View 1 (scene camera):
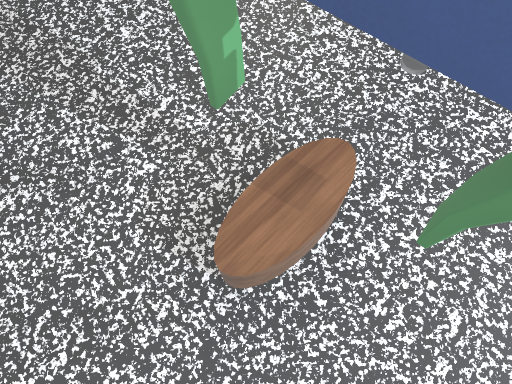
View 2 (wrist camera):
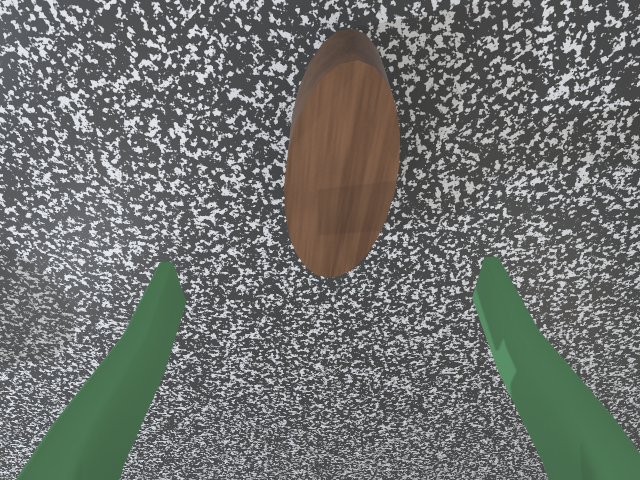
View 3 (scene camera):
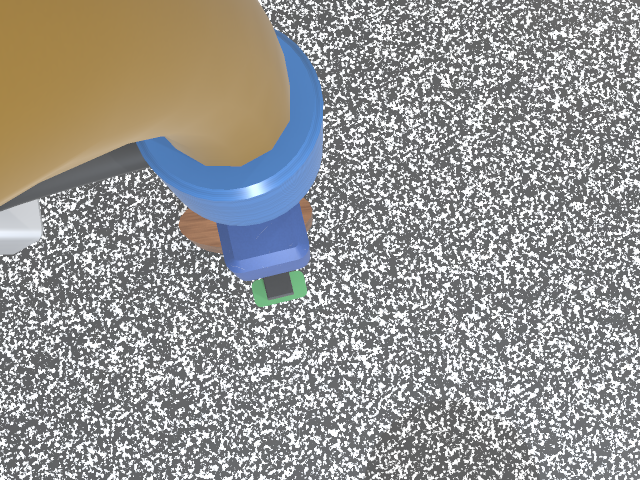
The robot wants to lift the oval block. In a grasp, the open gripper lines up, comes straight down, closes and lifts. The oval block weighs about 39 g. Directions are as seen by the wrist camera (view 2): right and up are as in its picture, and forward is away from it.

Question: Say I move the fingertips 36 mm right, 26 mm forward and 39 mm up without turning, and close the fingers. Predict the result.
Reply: A finger hits the oval block on the way in.

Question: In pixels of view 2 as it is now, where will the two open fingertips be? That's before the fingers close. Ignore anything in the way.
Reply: (304, 165) and (552, 160)

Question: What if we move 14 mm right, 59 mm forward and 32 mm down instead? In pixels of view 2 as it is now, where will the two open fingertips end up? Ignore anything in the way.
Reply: (257, 345) and (462, 342)

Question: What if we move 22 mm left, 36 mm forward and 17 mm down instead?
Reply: (151, 318) and (384, 315)
